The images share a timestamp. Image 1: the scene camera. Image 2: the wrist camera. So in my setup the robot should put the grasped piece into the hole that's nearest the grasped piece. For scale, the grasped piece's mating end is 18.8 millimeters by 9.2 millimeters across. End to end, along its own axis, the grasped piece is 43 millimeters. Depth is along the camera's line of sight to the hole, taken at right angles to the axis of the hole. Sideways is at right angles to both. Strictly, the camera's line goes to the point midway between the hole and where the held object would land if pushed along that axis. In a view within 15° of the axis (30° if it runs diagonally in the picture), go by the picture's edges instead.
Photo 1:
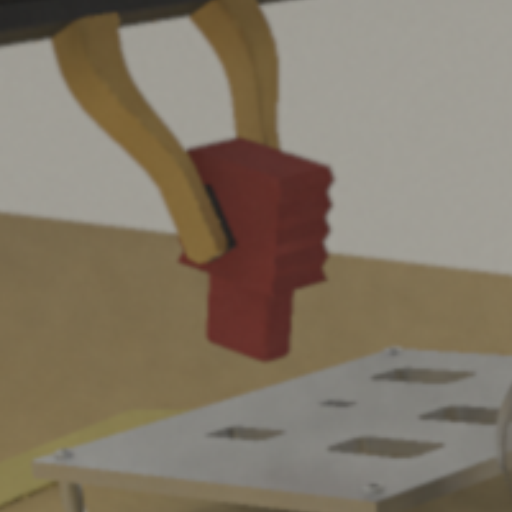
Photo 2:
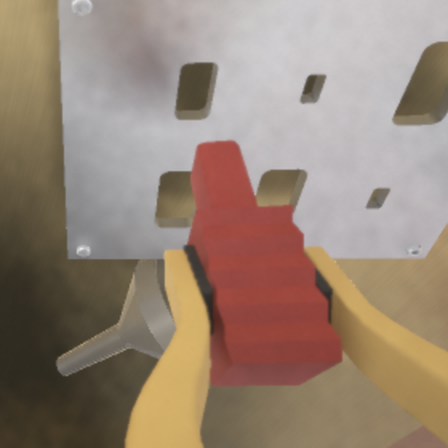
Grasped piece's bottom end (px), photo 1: [247, 347]
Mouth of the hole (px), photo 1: [246, 433]
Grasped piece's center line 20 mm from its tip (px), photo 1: [252, 260]
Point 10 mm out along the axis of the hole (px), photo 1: [239, 389]
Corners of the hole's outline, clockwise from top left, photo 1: [201, 435], [232, 425], [291, 431], [260, 441]
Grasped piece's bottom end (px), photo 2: [212, 160]
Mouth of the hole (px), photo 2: [195, 92]
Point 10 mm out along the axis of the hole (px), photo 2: [205, 117]
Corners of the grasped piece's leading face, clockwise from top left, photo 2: [197, 142], [238, 139], [226, 177], [189, 179]
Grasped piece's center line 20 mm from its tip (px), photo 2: [235, 246]
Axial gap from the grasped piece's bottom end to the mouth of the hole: 19.9 mm
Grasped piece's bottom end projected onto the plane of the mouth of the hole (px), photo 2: [192, 106]
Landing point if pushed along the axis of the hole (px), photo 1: [260, 435]
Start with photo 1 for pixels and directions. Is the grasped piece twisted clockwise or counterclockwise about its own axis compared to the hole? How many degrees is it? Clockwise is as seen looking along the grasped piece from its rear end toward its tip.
4° counterclockwise
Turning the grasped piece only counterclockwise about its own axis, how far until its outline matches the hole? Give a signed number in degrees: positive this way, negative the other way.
-4
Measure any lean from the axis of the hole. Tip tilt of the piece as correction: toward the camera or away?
As correction, the tip should be tilted 11° toward the camera.
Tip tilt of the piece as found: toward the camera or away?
As found, the tip is tilted 11° away from the camera.
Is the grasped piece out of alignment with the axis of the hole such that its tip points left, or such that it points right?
Left
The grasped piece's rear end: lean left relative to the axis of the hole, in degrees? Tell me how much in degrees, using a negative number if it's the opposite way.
-11
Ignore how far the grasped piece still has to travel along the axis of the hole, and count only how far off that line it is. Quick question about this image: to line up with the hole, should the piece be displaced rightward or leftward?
It should be displaced leftward.
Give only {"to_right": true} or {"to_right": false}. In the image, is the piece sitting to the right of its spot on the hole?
{"to_right": true}
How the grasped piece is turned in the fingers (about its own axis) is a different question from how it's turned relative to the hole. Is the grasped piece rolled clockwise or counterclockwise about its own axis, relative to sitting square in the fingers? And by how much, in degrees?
2° counterclockwise
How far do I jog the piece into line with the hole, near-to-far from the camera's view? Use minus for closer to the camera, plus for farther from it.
+3.6 mm
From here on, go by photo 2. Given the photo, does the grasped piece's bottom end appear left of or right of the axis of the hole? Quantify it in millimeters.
1.9 mm left
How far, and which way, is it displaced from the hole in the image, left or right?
1.9 mm left
